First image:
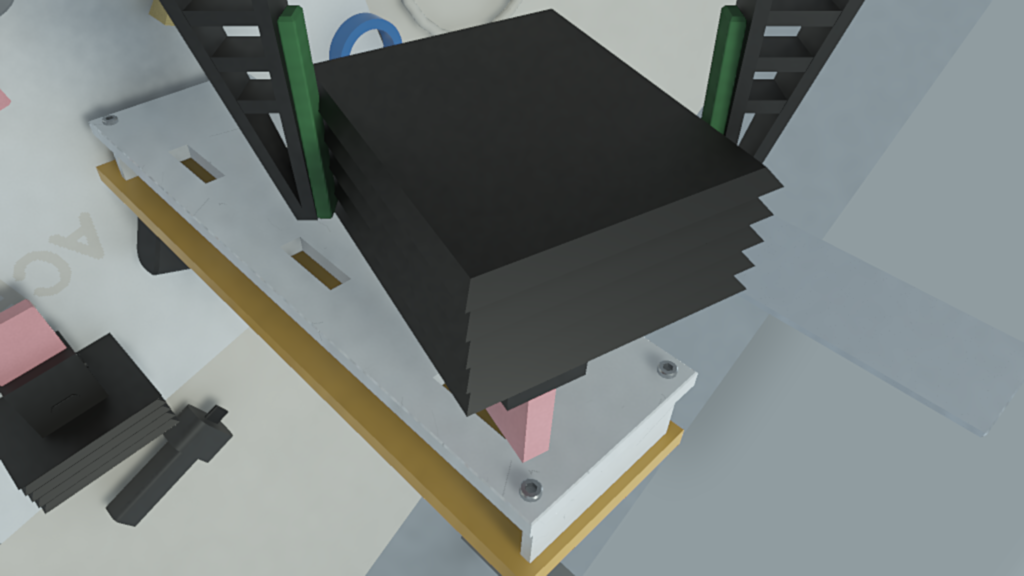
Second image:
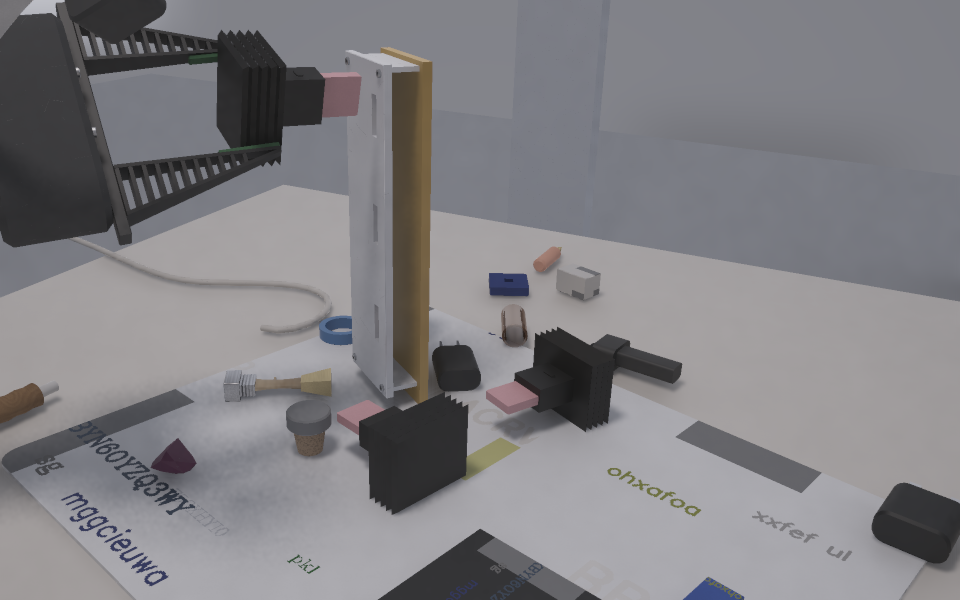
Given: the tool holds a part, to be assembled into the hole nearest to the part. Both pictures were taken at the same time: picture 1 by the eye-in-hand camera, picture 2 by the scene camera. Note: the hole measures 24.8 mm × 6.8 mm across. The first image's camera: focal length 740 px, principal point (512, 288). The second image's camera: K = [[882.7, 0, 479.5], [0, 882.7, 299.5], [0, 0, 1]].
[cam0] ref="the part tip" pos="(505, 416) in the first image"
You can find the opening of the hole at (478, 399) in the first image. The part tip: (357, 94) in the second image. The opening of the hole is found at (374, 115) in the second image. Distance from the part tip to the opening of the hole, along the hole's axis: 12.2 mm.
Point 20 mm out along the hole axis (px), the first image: (479, 341)
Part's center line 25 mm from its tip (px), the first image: (509, 337)
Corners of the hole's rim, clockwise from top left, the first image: (432, 377), (453, 362), (526, 422), (505, 439)
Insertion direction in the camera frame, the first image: [-0.04, 0.73, 0.68]
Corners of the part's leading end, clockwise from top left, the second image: (357, 73), (361, 77), (357, 114), (353, 110)
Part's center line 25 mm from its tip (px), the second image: (315, 95)
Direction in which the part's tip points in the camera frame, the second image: [0.86, -0.15, 0.49]
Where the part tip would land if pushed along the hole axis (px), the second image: (377, 92)
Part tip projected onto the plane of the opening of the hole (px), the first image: (504, 450)

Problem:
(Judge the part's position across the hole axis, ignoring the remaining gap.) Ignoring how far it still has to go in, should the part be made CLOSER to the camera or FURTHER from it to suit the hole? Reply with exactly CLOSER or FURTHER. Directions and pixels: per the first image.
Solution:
FURTHER

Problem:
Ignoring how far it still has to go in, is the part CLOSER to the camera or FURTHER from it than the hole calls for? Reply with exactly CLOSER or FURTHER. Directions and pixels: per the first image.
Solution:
CLOSER

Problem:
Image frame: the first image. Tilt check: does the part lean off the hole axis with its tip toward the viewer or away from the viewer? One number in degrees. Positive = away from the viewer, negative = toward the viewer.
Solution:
2.2

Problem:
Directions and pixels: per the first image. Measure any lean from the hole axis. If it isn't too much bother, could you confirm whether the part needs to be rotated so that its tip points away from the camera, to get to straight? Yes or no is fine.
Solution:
No

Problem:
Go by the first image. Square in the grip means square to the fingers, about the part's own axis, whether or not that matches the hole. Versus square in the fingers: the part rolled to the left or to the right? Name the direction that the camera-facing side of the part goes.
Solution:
Right

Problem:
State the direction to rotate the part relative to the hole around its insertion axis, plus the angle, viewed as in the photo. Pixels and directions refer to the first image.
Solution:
counterclockwise, 14.7°

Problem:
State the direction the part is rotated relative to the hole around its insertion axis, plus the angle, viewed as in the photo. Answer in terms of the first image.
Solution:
clockwise, 14.7°

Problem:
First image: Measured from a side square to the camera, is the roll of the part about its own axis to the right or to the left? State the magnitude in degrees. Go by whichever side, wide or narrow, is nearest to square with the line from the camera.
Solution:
32.4 deg right
